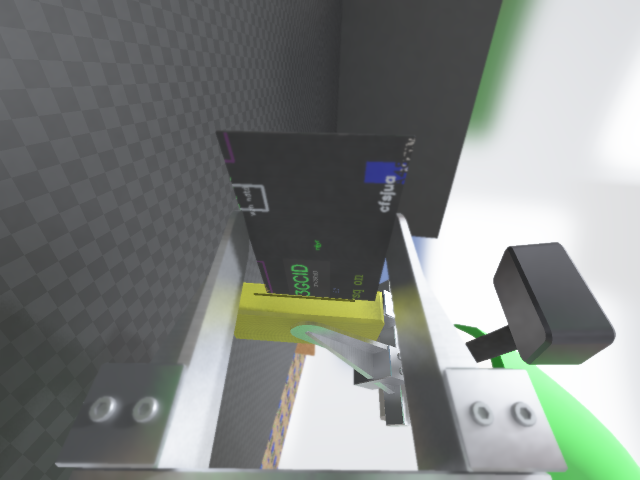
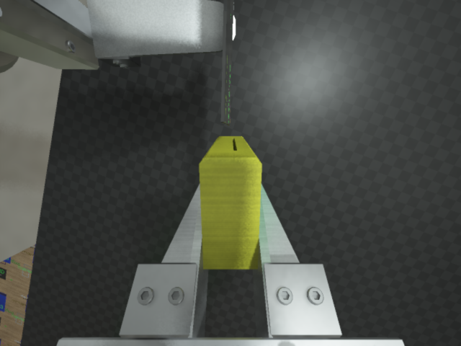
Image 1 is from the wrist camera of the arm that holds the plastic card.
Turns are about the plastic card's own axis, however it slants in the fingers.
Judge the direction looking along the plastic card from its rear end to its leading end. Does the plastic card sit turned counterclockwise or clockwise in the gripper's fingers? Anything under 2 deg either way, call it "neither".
Clockwise
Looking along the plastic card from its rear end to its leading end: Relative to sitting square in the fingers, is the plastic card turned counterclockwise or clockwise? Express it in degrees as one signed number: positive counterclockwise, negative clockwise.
-5
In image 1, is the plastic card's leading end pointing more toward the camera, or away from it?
Away
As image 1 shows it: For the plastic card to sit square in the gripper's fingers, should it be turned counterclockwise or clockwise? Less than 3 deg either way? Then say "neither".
Counterclockwise
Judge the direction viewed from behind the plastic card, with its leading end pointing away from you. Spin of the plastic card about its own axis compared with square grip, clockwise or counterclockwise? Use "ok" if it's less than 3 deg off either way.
Clockwise
